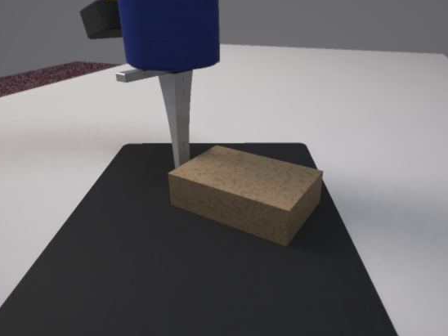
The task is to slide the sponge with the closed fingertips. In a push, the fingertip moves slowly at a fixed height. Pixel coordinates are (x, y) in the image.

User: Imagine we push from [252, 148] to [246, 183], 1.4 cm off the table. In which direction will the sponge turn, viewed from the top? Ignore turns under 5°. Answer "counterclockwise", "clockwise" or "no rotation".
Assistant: no rotation
